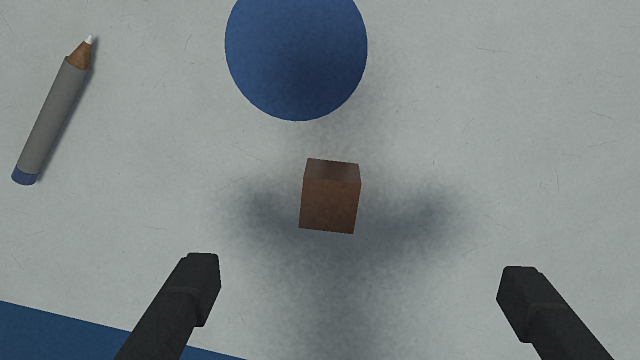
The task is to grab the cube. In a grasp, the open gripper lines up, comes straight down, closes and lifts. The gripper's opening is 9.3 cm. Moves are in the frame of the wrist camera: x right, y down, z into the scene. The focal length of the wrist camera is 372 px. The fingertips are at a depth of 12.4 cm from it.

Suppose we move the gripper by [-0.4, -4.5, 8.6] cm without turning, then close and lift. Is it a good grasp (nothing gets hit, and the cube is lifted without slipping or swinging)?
No

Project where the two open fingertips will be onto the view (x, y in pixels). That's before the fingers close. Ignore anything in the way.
[253, 155] and [418, 160]
